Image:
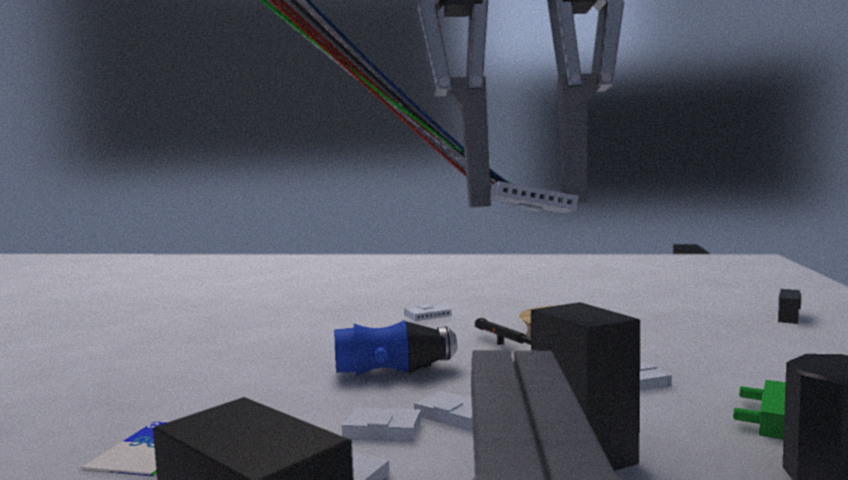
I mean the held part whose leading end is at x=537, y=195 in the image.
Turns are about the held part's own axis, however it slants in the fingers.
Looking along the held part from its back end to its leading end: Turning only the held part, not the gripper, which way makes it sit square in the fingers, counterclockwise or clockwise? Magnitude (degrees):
12° clockwise
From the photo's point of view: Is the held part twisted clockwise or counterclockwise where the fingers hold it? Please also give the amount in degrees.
12° clockwise
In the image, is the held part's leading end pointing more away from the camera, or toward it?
Toward
